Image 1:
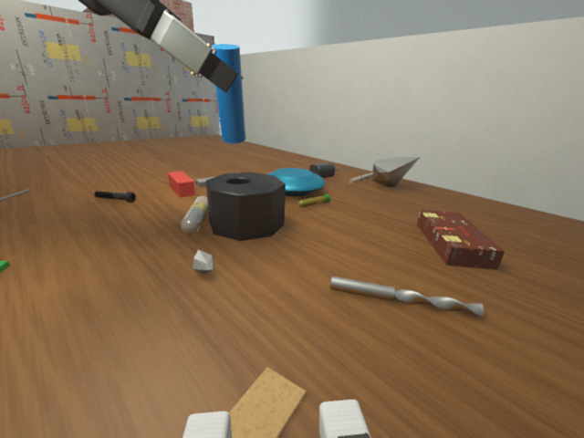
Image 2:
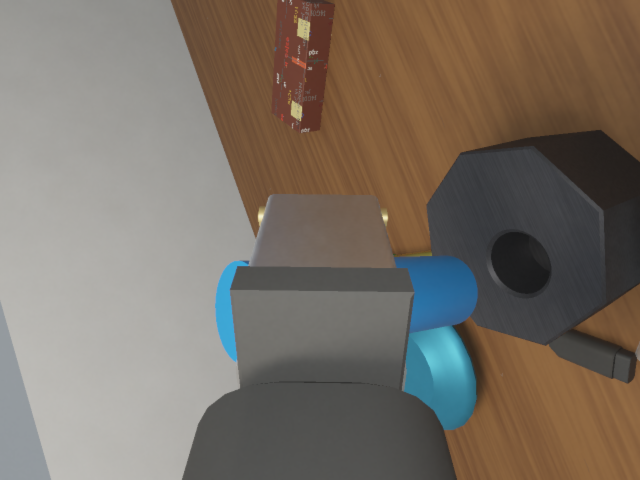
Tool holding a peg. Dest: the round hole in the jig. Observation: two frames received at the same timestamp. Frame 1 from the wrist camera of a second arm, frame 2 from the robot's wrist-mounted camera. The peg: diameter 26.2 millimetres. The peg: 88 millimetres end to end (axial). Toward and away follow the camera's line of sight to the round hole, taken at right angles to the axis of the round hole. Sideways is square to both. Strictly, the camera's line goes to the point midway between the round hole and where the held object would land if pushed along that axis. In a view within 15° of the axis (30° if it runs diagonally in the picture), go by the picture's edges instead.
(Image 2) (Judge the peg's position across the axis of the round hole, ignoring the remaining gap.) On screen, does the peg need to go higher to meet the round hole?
No
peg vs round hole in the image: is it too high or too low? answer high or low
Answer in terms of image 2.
high
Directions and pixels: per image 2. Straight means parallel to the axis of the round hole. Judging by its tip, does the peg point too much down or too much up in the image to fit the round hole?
down
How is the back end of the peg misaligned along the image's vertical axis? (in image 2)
Tilted up
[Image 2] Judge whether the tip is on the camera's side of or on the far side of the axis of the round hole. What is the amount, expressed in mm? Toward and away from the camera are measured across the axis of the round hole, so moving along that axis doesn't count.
camera's side, 6 mm
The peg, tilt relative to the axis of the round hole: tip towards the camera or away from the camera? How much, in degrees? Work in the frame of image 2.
away, 13 degrees
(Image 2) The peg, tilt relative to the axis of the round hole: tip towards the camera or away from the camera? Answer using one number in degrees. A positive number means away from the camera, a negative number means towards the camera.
13
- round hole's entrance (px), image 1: (238, 180)
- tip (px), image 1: (233, 138)
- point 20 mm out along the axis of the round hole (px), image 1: (237, 163)
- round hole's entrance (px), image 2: (516, 264)
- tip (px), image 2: (446, 290)
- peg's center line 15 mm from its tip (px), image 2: (421, 292)
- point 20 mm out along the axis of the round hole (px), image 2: (488, 277)
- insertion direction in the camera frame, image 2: [0.82, -0.25, 0.51]
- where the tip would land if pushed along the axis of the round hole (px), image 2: (524, 255)
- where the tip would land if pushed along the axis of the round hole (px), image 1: (235, 181)
